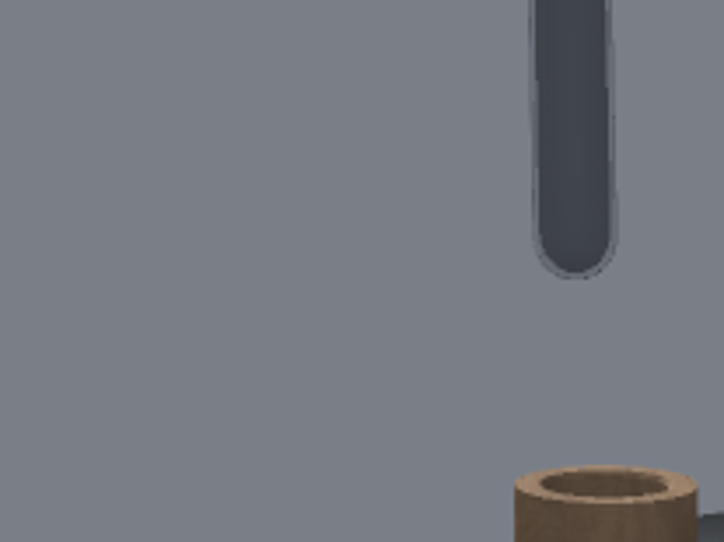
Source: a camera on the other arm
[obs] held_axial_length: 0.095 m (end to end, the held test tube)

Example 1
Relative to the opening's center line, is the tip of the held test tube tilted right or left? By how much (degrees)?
right, 1°
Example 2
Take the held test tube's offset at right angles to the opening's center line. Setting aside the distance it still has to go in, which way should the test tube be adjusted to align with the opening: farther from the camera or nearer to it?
Nearer
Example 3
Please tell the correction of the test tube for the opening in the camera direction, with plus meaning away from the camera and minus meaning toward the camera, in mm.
-3.2 mm
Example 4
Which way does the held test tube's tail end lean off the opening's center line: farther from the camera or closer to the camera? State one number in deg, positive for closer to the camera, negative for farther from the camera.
-6
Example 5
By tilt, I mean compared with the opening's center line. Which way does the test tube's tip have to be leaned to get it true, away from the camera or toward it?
Away
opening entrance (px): (606, 483)
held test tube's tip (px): (576, 280)
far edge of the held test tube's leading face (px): (576, 280)
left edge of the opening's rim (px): (544, 482)
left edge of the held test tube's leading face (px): (556, 280)
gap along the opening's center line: 20.3 mm
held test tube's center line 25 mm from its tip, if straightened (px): (576, 33)
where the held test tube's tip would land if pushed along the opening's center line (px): (575, 476)
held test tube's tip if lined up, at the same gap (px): (606, 282)
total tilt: 6°
